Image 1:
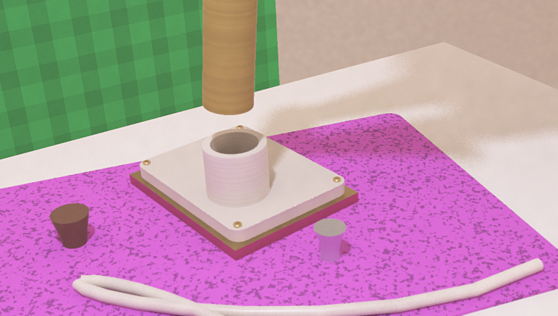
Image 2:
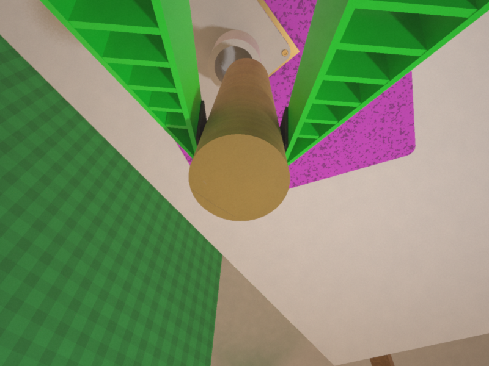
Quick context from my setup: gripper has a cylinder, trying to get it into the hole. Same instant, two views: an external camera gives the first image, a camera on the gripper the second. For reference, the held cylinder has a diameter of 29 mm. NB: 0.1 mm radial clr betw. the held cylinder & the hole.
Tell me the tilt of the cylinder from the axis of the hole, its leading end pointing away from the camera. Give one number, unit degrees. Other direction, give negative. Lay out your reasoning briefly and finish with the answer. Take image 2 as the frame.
If it were straight, the cylinder would be seen about 18° from end-on
It's seen about 13° from end-on
Its back end leans 18 - 13 = 5° closer to the camera, so its leading end points farther from the camera
Final answer: 5
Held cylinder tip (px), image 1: (228, 104)
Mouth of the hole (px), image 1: (234, 142)
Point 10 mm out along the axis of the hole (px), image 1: (233, 127)
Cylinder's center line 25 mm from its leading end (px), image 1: (228, 62)
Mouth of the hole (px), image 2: (234, 67)
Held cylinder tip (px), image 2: (246, 81)
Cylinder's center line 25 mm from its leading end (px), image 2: (245, 91)
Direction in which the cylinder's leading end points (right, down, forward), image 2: [0.02, -0.52, 0.85]
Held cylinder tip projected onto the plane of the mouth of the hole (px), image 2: (247, 68)
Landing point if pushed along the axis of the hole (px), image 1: (231, 150)
